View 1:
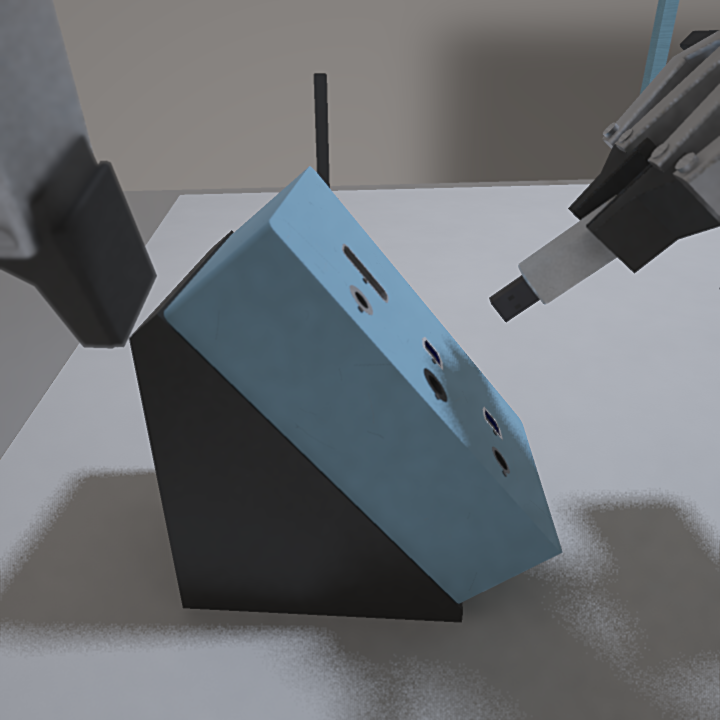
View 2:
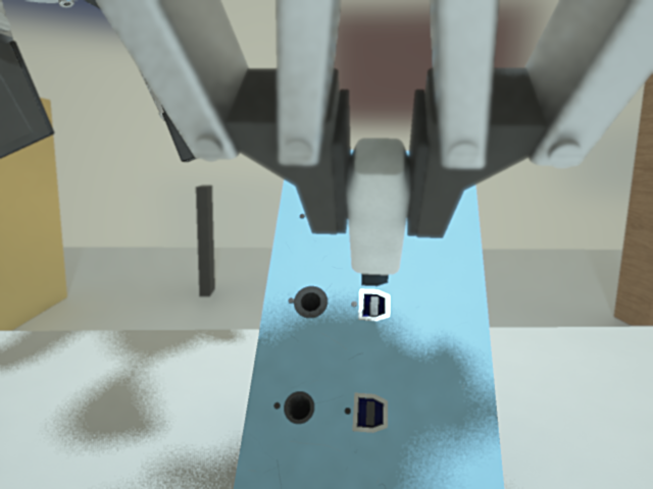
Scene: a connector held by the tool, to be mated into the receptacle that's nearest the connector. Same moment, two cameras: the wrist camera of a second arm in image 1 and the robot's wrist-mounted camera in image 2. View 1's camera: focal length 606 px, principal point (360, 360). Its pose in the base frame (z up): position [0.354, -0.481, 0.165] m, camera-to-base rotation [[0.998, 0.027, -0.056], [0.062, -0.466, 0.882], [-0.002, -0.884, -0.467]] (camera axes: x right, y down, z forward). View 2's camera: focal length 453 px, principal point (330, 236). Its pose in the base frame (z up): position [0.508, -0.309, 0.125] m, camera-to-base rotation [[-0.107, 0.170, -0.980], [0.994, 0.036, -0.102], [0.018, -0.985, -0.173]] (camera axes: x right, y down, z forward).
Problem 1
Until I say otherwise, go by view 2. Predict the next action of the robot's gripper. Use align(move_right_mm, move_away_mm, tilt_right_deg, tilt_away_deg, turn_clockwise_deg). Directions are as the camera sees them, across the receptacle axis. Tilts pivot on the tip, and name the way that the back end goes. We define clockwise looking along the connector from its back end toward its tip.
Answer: align(0.1, 0.0, 0, 0, 0)

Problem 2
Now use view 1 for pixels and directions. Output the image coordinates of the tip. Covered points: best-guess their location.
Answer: (496, 308)

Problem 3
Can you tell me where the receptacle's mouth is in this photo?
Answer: (432, 351)

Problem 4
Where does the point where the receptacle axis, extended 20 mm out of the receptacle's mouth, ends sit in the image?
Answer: (485, 315)

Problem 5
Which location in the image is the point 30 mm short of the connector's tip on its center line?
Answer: (584, 247)

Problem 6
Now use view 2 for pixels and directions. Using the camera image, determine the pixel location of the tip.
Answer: (375, 273)

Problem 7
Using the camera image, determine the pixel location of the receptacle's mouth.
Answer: (374, 305)

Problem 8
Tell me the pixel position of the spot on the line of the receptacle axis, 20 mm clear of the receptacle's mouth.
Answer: (375, 279)

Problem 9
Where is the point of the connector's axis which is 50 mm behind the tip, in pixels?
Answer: (379, 157)

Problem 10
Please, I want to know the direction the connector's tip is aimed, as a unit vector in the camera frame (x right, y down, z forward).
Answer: [0.07, 0.50, 0.86]

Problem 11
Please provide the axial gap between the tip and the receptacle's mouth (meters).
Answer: 0.0240 m

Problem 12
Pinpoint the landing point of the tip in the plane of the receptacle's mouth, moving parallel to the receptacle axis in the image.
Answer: (373, 305)

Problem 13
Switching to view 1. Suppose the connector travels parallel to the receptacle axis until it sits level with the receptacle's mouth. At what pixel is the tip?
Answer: (432, 351)

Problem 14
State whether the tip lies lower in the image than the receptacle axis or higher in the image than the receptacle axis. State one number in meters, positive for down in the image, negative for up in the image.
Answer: 0.0000

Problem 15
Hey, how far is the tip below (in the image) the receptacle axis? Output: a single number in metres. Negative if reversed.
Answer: 0.0000
